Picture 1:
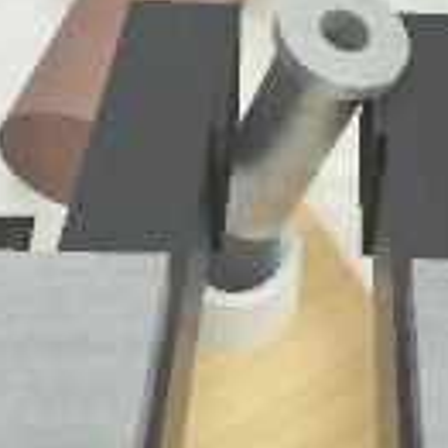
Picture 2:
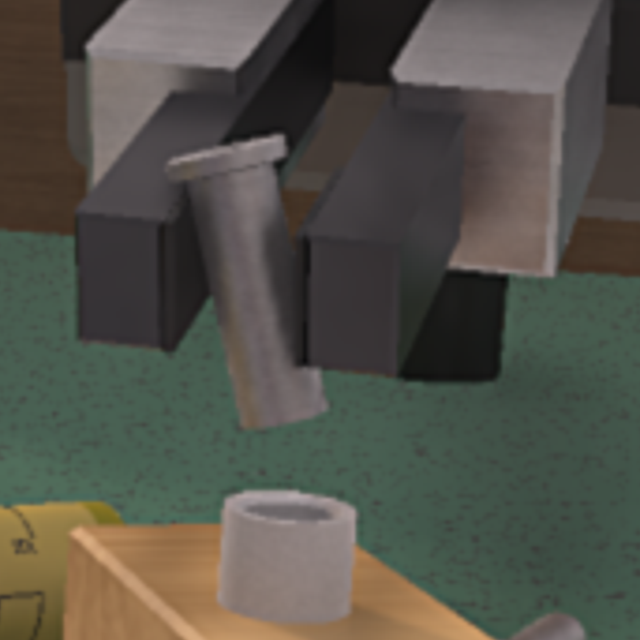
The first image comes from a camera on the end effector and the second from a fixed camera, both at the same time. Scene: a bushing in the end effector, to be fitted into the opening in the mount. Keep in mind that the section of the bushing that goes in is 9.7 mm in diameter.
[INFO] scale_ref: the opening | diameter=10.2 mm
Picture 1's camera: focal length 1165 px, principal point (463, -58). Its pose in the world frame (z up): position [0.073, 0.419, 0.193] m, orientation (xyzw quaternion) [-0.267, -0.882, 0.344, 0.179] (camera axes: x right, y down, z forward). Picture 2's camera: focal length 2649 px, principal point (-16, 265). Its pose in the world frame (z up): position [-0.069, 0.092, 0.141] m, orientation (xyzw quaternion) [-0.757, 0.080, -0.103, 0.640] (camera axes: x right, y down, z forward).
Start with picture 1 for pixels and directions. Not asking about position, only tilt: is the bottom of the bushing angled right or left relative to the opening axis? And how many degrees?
17 degrees left
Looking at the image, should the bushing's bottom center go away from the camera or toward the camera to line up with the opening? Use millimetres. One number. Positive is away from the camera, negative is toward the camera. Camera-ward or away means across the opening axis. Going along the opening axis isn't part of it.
-0.1
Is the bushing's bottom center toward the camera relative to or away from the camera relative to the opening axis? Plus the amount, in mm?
0.1 mm away
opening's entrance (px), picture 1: (237, 249)
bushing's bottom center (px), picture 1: (250, 200)
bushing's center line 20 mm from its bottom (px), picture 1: (310, 93)
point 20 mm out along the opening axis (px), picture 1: (237, 148)
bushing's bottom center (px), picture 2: (284, 417)
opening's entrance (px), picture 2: (290, 507)
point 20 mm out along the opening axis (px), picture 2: (303, 328)
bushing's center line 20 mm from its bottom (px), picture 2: (244, 239)
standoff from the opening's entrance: 10.0 mm
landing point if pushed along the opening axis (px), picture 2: (277, 506)
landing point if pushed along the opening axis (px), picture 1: (250, 247)
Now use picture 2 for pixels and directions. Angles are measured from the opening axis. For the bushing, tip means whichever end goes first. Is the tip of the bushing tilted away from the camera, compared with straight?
No
